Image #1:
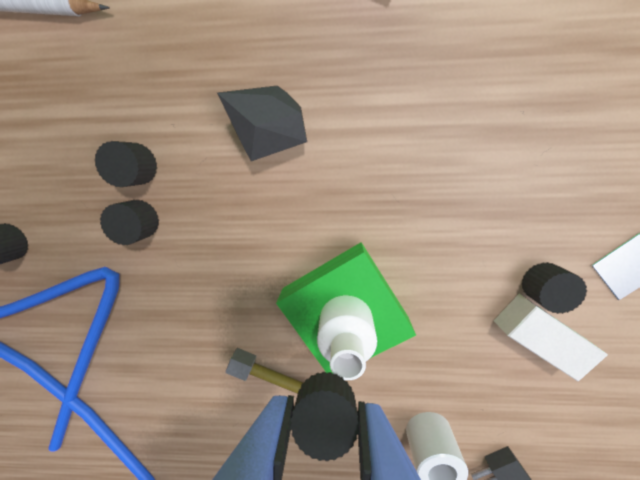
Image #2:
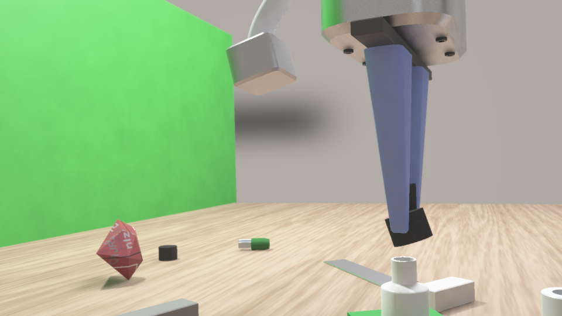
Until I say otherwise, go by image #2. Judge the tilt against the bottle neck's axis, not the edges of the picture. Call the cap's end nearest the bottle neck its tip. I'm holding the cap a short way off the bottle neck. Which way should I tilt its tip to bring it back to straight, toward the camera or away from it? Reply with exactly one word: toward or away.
away
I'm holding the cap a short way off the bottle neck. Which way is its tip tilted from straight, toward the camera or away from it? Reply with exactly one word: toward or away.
toward
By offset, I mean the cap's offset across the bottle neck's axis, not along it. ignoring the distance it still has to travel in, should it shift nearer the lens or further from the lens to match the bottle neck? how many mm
further from the lens, 8.1 mm
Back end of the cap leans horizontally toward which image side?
Left
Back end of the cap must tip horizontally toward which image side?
Right
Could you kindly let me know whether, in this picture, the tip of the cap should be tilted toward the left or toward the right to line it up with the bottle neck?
The tip should be tilted toward the left.
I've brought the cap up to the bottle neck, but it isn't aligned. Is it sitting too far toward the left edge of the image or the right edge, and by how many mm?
The right edge, 5.0 mm
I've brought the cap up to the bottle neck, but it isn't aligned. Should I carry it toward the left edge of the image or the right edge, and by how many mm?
The left edge, 5.0 mm
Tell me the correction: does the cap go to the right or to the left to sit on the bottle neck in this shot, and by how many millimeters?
To the left, 5.0 millimeters
